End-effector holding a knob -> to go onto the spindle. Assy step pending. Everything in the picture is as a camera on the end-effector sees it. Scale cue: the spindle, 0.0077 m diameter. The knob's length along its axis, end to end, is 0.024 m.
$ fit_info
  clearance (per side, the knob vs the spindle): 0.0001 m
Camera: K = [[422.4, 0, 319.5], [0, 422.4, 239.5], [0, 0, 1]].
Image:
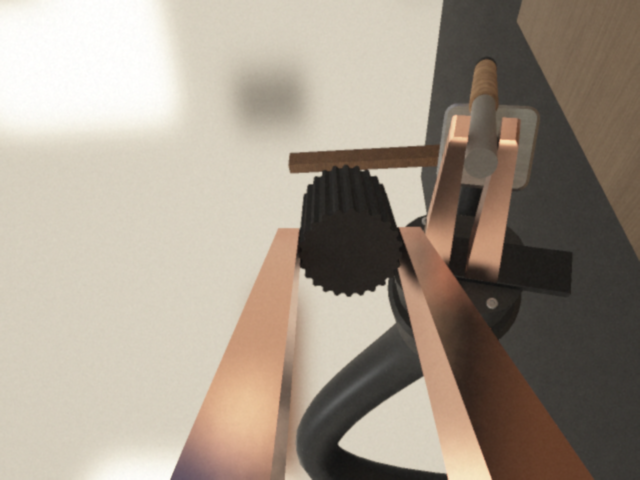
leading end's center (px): (345, 204)
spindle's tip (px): (480, 163)
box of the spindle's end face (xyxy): [464, 148, 497, 178]
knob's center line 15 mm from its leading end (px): (348, 234)
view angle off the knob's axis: 26.2°
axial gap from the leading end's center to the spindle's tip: 11.4 mm
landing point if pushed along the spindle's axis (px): (356, 186)
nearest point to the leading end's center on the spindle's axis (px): (479, 182)
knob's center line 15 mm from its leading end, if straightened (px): (326, 233)
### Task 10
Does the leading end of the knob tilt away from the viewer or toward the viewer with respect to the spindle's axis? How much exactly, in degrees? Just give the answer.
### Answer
5.5° away
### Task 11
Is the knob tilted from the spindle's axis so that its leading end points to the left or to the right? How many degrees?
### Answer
17.7° left
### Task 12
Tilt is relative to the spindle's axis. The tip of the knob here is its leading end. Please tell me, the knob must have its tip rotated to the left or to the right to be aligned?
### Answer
To the right.
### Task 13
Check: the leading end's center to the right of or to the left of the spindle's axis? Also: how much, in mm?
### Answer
27.8 mm left
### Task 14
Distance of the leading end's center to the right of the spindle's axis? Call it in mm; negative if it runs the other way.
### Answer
-27.8
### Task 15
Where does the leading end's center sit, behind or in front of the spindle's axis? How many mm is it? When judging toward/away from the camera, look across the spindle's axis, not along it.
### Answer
17.0 mm behind
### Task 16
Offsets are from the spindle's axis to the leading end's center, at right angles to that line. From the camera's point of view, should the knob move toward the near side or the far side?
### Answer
Toward the near side.
